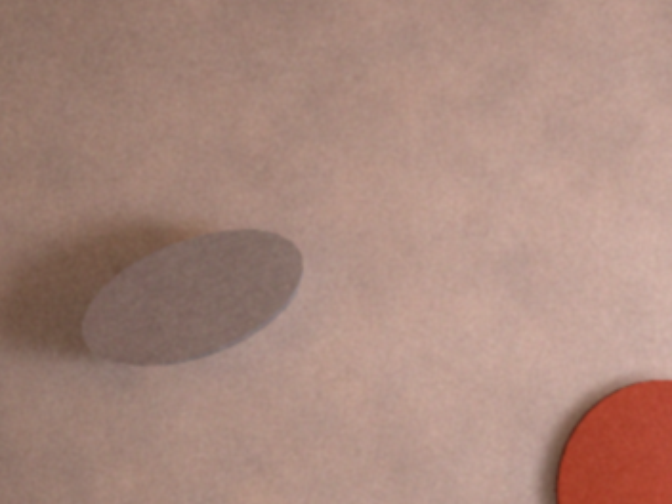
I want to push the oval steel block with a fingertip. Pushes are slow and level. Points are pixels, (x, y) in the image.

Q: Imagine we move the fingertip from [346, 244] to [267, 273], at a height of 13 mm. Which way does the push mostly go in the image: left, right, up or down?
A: left

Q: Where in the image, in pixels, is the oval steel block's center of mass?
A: [196, 299]

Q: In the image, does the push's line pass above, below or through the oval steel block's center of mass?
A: Through it

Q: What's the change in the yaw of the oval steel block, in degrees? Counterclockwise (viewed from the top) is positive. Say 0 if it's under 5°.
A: 0
